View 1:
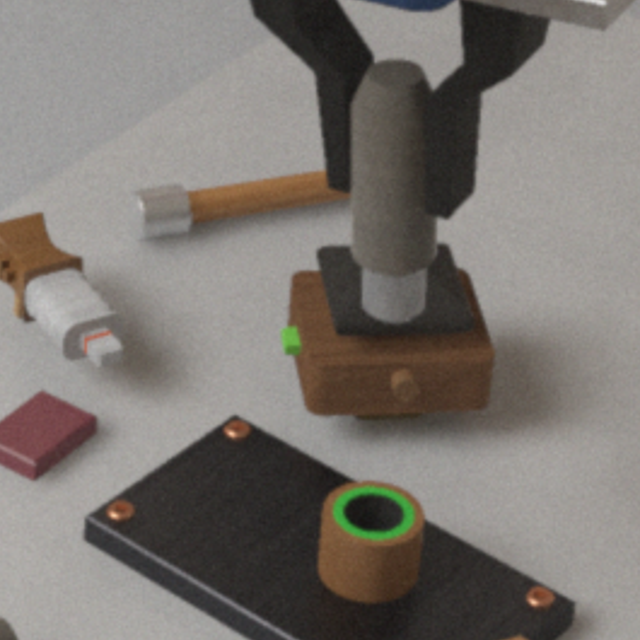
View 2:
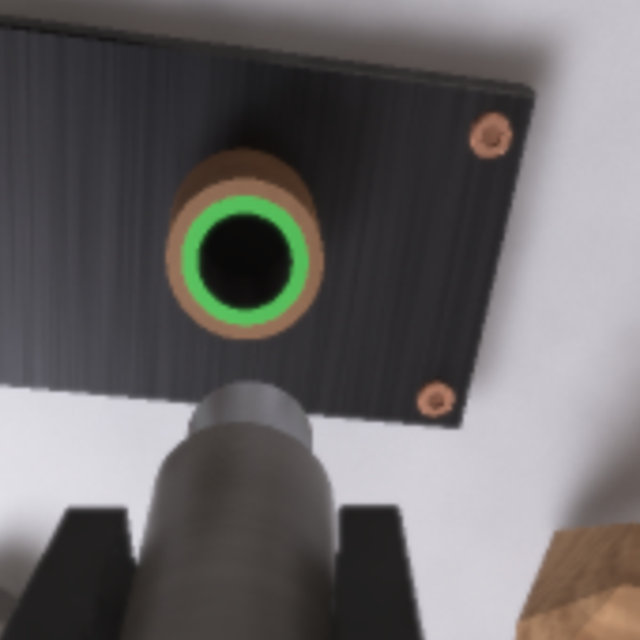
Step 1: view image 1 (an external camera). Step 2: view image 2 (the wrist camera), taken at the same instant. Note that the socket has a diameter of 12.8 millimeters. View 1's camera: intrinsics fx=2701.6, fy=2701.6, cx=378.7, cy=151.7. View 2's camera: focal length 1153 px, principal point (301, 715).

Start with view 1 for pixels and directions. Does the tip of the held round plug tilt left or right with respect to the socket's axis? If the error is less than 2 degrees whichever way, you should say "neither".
Right
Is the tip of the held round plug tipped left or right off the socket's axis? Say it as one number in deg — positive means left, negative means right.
-4
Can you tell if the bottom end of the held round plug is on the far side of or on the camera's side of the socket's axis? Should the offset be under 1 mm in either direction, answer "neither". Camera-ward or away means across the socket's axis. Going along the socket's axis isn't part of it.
neither
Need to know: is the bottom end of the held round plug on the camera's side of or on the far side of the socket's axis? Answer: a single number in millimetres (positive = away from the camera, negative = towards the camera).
+0.1
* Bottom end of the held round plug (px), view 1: (393, 310)
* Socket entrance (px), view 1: (373, 513)
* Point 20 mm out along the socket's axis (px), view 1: (381, 436)
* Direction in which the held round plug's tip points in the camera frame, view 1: [0.00, 0.85, 0.52]
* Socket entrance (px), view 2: (245, 262)
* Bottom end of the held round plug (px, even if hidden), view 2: (251, 431)
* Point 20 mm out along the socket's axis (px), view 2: (247, 317)
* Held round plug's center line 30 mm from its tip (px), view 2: (232, 609)
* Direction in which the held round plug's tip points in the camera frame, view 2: [0.02, -0.66, 0.75]
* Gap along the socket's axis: 51.1 mm
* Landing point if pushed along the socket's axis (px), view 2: (244, 262)
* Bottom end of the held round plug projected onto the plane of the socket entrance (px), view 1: (373, 512)
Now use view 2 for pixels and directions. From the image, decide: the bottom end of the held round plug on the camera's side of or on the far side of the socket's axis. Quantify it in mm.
0.0 mm
